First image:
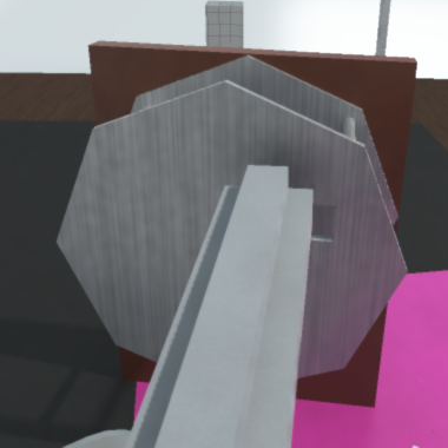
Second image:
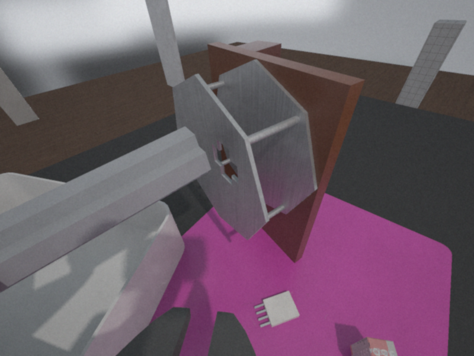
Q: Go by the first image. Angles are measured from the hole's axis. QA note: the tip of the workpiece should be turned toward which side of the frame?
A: Right
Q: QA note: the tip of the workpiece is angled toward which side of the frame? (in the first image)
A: Left
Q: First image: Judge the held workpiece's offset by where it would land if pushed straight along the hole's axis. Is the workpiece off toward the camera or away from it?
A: toward
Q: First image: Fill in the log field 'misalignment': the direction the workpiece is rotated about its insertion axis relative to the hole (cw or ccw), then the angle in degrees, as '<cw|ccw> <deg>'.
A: ccw 2
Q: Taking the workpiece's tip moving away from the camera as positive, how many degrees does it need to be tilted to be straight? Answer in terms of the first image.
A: 6°
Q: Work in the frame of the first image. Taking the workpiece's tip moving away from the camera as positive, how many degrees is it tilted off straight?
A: -6°
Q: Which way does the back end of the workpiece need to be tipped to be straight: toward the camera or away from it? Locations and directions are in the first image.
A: The back end needs to be tipped toward the camera.
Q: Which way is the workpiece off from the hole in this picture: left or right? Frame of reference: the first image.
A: left
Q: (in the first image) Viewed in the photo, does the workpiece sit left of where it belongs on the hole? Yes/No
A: Yes
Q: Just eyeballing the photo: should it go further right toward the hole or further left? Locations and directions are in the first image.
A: It should go further right.
